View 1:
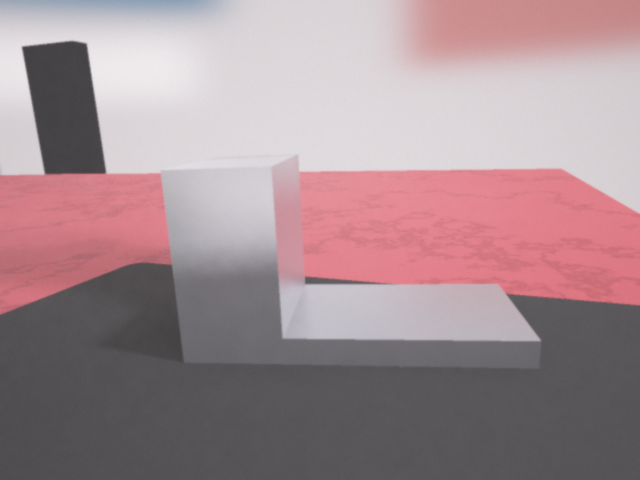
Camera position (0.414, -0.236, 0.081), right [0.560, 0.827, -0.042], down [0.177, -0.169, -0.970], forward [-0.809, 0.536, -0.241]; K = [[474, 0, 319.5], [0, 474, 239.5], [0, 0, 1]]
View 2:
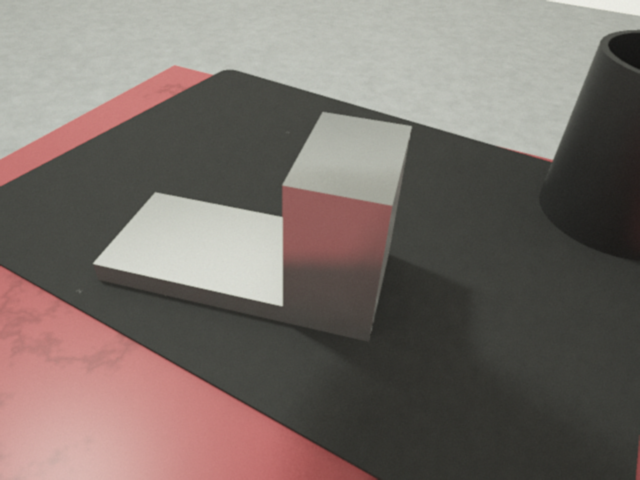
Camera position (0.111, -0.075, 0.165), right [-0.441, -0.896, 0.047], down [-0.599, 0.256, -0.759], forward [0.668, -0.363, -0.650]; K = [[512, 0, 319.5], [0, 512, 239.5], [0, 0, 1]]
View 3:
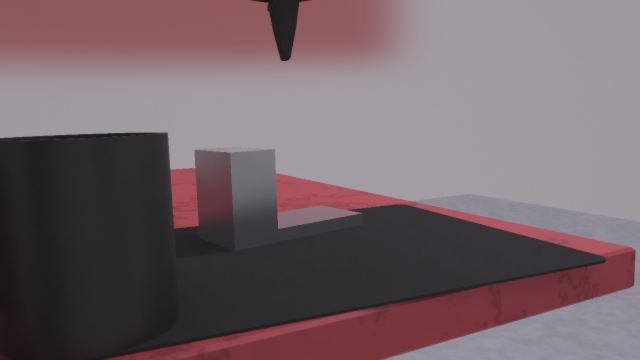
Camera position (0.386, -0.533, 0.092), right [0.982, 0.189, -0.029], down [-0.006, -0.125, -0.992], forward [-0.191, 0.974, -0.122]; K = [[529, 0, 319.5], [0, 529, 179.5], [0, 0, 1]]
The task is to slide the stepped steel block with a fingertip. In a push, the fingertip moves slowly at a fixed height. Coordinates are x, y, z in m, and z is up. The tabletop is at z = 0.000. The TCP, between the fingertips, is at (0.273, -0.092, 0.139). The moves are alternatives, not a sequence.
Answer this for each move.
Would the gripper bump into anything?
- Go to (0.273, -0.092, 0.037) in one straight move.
No.
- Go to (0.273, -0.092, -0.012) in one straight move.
Yes.
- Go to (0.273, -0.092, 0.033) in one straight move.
No.
